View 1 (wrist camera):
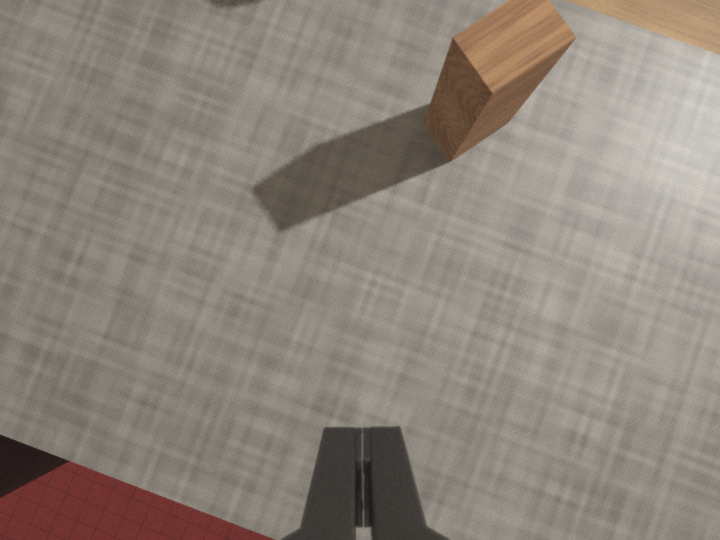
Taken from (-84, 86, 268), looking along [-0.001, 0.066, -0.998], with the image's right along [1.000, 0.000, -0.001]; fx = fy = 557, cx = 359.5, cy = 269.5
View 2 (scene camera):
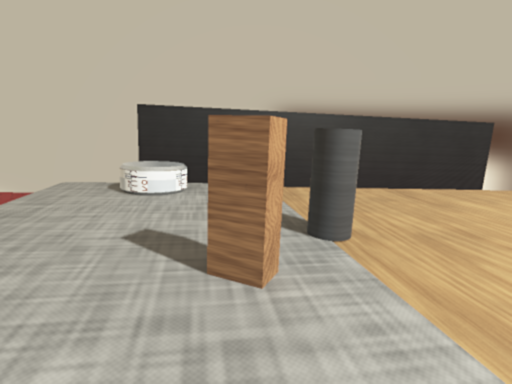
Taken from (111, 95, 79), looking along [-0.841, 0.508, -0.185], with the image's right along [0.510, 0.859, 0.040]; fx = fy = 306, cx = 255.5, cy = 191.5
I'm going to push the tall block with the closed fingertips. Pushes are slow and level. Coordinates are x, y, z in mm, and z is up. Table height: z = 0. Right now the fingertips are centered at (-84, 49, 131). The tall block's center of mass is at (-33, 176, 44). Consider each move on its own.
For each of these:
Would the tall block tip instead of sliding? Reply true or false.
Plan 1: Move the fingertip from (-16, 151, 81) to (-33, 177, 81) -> true
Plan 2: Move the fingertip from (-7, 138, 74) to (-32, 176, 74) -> true
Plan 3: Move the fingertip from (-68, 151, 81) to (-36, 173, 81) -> true
